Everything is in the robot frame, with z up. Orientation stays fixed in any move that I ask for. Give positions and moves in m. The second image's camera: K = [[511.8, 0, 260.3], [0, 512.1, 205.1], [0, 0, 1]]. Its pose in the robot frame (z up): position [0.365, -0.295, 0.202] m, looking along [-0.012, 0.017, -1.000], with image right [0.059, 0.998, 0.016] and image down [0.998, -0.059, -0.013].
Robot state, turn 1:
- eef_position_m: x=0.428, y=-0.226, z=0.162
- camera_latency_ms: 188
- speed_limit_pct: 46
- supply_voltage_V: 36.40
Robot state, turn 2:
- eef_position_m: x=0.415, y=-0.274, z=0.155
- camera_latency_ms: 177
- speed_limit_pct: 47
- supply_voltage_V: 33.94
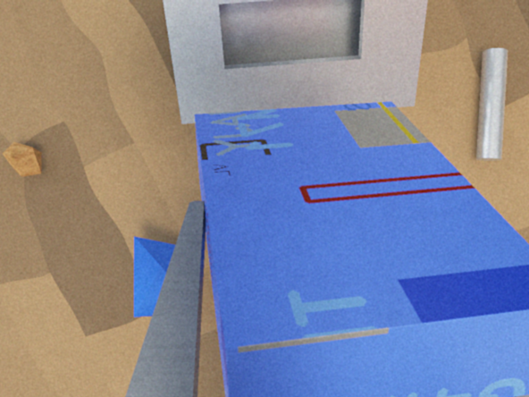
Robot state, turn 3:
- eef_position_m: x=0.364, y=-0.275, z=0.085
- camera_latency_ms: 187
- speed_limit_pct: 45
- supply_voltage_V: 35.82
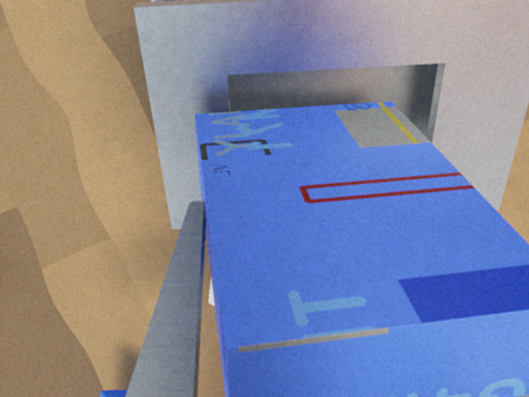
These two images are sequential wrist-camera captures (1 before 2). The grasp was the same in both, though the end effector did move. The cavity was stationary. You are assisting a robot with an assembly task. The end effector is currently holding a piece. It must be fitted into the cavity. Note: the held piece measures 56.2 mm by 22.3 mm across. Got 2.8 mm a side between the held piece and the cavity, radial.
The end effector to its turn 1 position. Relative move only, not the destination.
x=0.064, y=0.049, z=0.077
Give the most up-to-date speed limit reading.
45%
